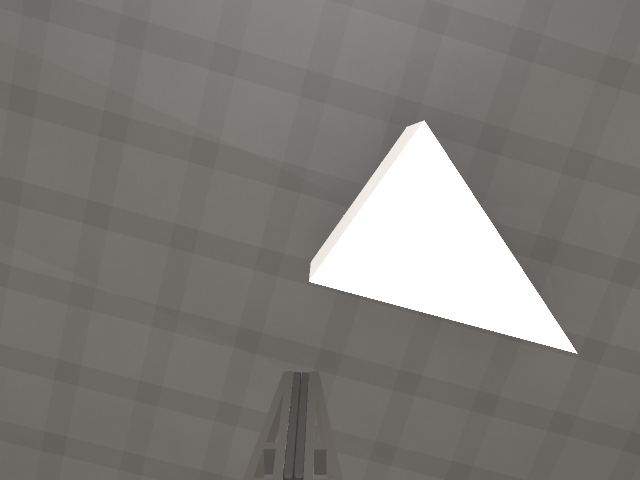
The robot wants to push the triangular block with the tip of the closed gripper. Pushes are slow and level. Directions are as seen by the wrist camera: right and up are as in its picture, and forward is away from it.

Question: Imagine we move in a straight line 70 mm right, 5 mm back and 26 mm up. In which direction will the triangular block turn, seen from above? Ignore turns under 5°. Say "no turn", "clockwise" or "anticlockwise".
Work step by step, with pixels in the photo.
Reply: The push goes from [301, 380] to [552, 293].
In the photo, it goes mostly right.
The center of mass is at [428, 247]. Projected to the push's height, it's at [432, 250].
The push's line passes below the center of mass.
Pushing right, below the center of mass, turns it counterclockwise.
Answer: anticlockwise
